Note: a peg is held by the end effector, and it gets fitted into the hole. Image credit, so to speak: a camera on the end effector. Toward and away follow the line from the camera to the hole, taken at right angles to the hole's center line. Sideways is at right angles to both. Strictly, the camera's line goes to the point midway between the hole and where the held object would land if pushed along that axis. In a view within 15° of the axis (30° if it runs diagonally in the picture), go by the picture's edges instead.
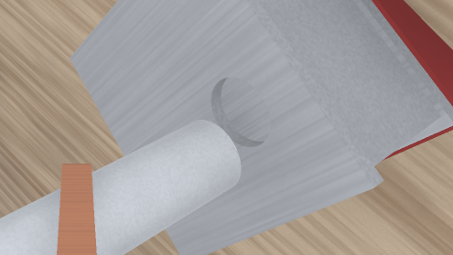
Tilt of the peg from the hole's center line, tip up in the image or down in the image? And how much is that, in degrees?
0°

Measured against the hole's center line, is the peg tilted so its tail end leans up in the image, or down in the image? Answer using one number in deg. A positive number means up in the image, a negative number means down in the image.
0
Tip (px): (211, 154)
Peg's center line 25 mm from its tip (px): (145, 191)
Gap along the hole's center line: 15.7 mm
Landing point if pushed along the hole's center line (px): (247, 134)
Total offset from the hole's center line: 6.7 mm
